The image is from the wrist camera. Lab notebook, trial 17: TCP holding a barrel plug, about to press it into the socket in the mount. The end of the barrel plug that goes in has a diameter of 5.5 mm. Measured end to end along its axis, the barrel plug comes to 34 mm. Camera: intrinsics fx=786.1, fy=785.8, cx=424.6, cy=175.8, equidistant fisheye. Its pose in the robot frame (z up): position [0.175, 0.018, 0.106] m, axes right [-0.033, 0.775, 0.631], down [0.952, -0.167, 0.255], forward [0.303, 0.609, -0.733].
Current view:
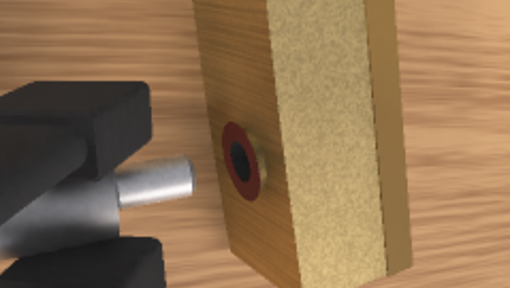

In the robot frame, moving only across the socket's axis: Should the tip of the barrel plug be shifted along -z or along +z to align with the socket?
-z
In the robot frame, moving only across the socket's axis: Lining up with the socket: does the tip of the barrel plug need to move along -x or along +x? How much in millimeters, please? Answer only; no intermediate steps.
1 mm +x
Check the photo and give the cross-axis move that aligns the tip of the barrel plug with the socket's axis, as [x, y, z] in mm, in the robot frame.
[1.2, 0.1, -2.1]
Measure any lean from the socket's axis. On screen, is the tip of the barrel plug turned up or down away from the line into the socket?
down
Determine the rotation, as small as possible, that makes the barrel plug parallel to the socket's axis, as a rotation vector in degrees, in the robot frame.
[-8, -1, 4]
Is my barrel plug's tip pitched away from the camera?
No.
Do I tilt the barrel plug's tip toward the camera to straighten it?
No.
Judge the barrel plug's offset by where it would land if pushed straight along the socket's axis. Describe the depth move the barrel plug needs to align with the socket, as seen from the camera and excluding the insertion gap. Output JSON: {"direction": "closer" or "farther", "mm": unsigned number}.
{"direction": "farther", "mm": 2}
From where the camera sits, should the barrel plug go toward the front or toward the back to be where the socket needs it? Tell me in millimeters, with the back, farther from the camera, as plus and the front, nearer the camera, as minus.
+2 mm
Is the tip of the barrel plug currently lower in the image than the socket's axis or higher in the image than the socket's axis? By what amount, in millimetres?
0 mm
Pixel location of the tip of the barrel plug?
[192, 173]
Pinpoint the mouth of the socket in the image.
[240, 161]
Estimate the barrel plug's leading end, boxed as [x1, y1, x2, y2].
[188, 159, 196, 188]
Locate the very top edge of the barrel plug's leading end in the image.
[189, 159]
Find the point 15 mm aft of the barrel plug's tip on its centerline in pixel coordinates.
[78, 195]
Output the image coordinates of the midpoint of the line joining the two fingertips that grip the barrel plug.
[97, 187]
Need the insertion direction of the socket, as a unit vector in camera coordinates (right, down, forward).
[0.77, -0.28, 0.57]
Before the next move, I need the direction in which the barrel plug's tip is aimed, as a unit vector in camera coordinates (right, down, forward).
[0.85, -0.17, 0.49]
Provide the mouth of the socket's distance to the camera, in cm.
10.7 cm
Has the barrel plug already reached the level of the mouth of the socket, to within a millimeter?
no
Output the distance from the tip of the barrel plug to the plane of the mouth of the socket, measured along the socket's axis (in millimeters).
8
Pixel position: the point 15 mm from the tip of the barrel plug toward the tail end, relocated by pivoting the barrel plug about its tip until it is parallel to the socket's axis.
[83, 208]
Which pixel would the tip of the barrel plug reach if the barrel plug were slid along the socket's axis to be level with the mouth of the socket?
[246, 157]
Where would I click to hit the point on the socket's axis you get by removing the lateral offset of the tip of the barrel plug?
[187, 178]
